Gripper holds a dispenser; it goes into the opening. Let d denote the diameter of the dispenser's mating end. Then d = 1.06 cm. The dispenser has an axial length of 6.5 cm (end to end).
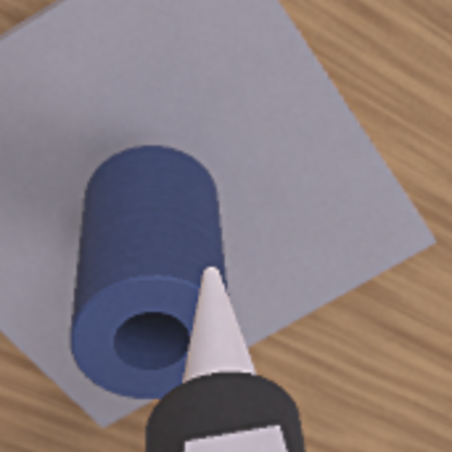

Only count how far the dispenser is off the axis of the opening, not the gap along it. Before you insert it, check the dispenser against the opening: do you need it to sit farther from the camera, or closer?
Farther
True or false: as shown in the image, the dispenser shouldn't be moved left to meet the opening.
False
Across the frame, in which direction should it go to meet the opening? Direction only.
left
